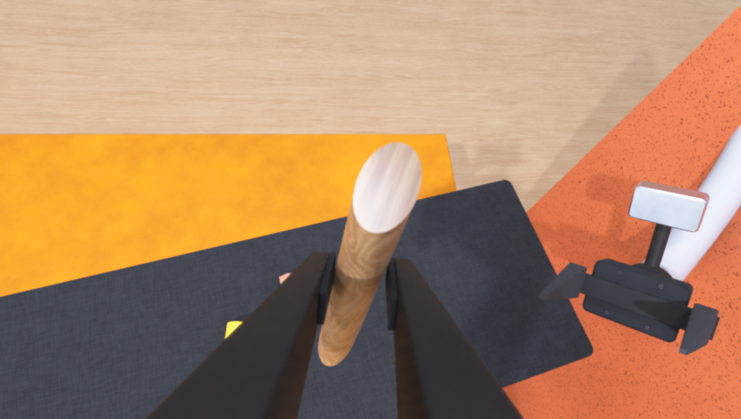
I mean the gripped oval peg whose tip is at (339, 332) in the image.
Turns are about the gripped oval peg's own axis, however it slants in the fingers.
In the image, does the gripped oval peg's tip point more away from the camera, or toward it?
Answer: Away

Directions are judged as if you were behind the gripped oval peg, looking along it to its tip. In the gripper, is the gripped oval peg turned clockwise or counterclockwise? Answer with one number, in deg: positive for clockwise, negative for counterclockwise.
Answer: 15
